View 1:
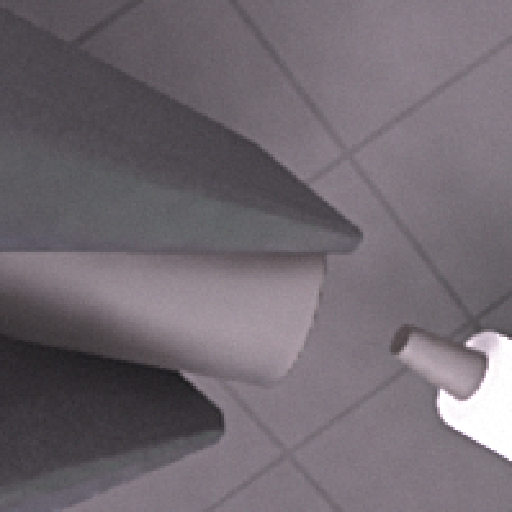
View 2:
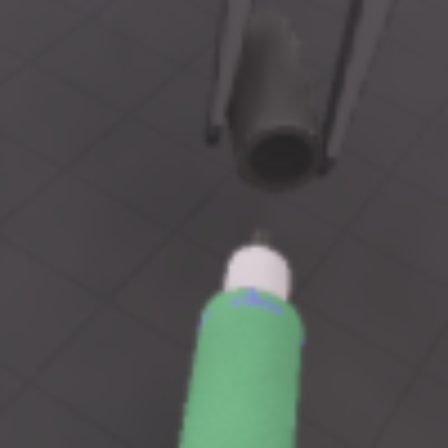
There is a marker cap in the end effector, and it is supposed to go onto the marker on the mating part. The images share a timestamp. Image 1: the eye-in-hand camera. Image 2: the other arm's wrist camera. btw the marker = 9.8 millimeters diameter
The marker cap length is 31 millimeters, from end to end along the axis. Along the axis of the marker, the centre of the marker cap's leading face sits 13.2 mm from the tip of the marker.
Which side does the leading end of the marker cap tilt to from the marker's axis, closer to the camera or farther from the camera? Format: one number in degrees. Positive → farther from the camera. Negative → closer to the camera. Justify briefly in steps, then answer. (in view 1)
If it were straight, the marker cap would be seen about 68° from end-on
It's seen about 70° from end-on
Its rear end leans 70 - 68 = 2° farther from the camera, so its leading end points closer to the camera
=> -2
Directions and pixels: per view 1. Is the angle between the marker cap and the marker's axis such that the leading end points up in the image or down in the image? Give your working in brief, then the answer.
Leading end at x=287, y=296
10 mm back along its center line: x=162, y=268
If it were straight, that would be at x=176, y=238
The difference has a component of 32.9 px down in the image
At about 13.57 px/mm, that's 32.9 / 13.57 = 2.4 mm
Its rear end leans asin(2.4 / 10) = 14° that way, so its leading end points up in the image
=> Up
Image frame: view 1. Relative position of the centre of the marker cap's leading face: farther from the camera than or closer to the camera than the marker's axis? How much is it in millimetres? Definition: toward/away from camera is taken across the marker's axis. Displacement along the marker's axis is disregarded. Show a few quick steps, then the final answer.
View 1: leading end at x=287, y=296, marker at x=400, y=339
View 2: leading end at x=281, y=159, marker at x=262, y=238
Let g be the gap along the axis, d the offset away from view 1's camera, and s the offset downward in view 1
s ≈ 1.2 mm
In view 1 it looks 9.3 mm out along the axis: 0.89 g + 0.45 d = 9.3
In view 2 it looks 12.5 mm out along the axis: 0.62 g - 0.71 d + 0.34 s = 12.5
Solving: g = 13.2 mm, d = -5.5 mm
=> 5.5 mm closer
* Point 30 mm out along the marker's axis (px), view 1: x=85, y=171
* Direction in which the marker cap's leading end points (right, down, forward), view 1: [0.84, 0.23, 0.50]
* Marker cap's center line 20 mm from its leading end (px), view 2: x=263, y=80
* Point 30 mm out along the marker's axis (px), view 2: x=276, y=127
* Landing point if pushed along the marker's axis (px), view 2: x=275, y=210
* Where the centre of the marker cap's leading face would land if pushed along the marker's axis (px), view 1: x=420, y=366
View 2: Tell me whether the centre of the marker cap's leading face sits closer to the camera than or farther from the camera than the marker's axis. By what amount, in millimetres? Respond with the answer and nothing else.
5.6 mm closer
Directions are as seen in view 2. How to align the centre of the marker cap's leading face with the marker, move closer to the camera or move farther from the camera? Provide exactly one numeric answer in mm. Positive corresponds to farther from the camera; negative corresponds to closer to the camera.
5.6
